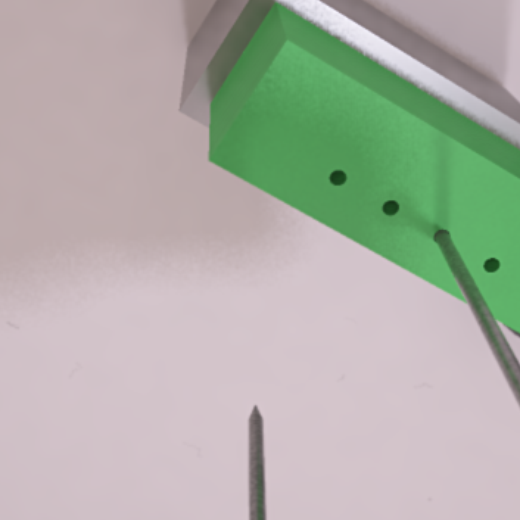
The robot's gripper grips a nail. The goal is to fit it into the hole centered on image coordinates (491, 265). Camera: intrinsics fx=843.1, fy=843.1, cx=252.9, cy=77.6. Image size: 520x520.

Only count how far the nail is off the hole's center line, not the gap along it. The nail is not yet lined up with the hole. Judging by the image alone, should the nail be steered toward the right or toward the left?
Toward the right
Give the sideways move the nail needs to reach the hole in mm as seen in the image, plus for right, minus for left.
+39.0 mm
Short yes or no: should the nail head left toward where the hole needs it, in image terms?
No
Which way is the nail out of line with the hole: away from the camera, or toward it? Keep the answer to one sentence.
It is out of line away from the camera.
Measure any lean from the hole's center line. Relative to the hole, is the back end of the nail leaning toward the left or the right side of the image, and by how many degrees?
Toward the left side, 2 degrees
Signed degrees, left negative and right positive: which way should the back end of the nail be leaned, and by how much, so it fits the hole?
+2°
